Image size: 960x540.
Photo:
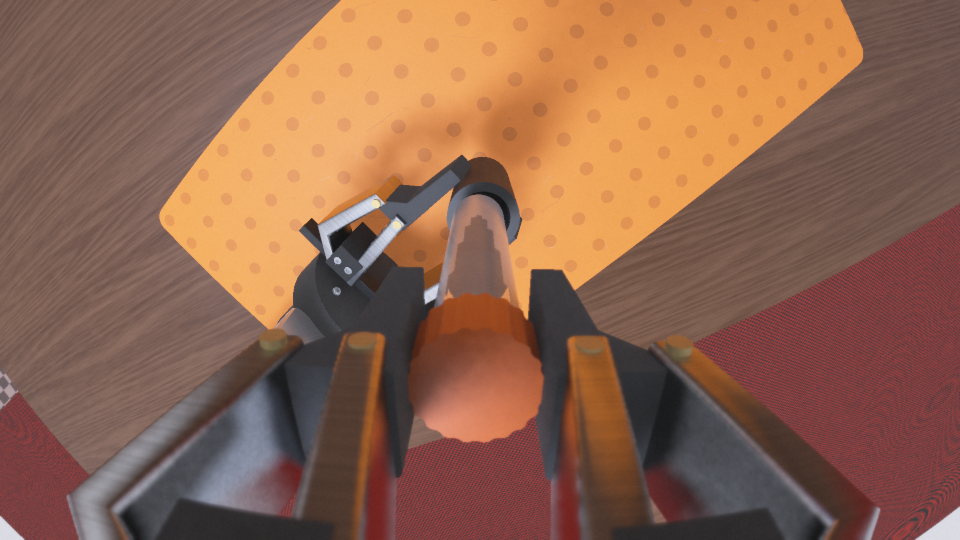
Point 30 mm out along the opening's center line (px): (483, 238)
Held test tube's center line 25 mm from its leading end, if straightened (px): (478, 236)
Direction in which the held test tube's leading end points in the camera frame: [0.01, -0.37, 0.93]
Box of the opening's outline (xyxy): [456, 191, 510, 243]
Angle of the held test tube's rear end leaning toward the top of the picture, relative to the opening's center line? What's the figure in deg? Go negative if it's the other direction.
0
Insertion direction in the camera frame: [0.01, -0.37, 0.93]
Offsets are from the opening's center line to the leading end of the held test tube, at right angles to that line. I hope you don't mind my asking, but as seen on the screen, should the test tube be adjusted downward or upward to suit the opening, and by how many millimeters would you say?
Downward, 2.1 mm
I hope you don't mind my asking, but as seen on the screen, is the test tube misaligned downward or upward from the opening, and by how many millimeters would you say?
Upward, 2.1 mm
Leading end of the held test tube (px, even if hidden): (478, 218)
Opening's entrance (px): (483, 217)
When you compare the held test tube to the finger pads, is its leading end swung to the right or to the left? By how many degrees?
0 degrees
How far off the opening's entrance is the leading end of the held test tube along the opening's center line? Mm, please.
Unclear when looking along the axis: roughly 0 to 12 mm. A side view would help.
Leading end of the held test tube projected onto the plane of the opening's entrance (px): (478, 213)
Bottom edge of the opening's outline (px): (483, 243)
